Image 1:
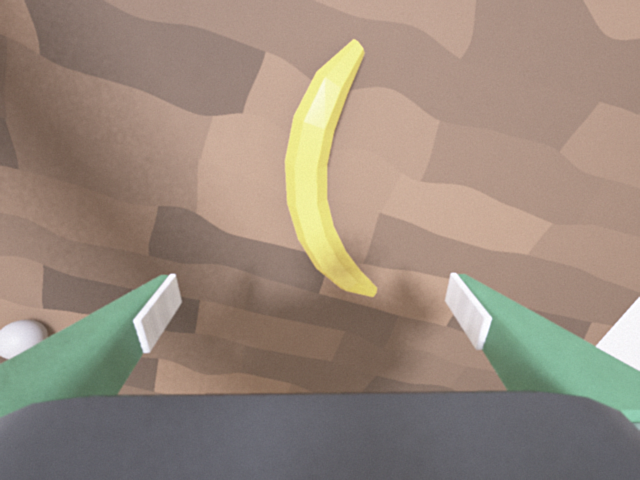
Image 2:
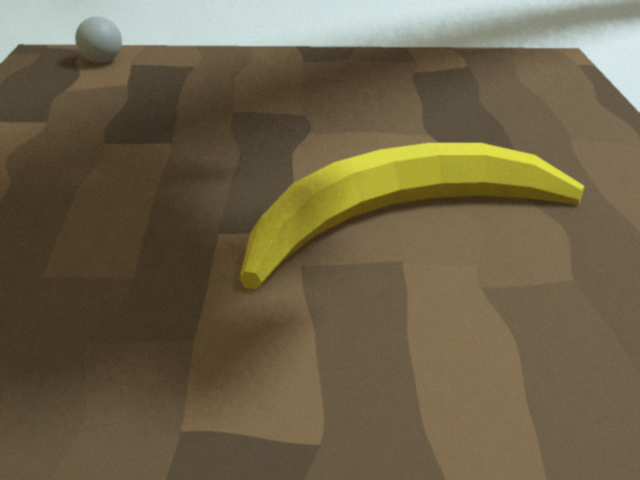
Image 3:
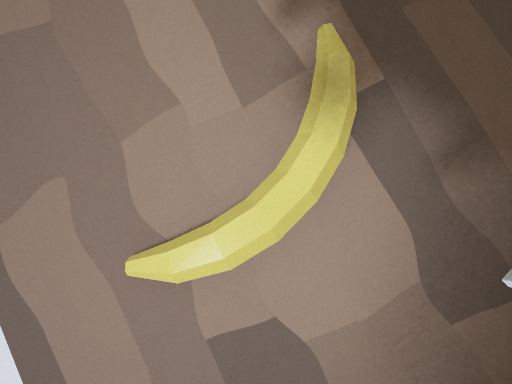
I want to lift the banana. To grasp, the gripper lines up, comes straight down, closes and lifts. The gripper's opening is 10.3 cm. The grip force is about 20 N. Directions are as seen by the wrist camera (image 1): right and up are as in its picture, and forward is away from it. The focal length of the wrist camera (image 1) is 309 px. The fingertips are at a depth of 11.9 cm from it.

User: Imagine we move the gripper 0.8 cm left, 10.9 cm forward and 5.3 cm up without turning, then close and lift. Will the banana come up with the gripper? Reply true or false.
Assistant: true

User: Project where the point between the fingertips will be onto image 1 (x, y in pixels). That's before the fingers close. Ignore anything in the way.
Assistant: [305, 192]

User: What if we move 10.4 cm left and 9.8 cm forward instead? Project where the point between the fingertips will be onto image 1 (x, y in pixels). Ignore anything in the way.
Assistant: [168, 266]

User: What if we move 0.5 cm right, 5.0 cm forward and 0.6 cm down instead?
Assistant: [325, 284]
